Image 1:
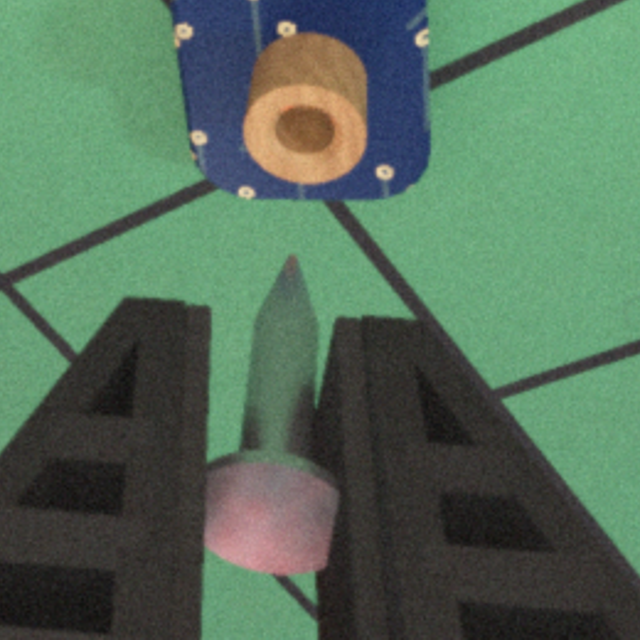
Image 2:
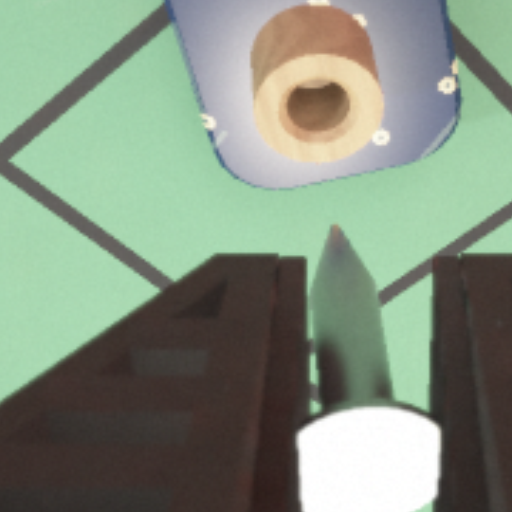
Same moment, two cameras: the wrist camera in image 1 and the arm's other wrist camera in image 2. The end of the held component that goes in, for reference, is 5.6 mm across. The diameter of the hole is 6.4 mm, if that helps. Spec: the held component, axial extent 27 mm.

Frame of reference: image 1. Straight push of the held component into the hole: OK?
Yes. It's lined up and straight, so slide it straight in.
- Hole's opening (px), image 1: (304, 135)
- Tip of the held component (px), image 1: (292, 257)
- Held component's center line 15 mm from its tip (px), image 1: (281, 389)
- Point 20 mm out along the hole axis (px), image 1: (291, 270)
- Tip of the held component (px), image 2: (335, 227)
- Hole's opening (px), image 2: (318, 110)
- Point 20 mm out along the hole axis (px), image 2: (336, 239)
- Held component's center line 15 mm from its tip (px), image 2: (350, 350)
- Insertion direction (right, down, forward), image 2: [-0.11, -0.62, 0.78]
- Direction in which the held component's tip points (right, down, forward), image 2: [-0.10, -0.62, 0.78]
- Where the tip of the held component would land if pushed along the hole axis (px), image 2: (319, 110)
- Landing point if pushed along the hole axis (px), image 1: (304, 135)
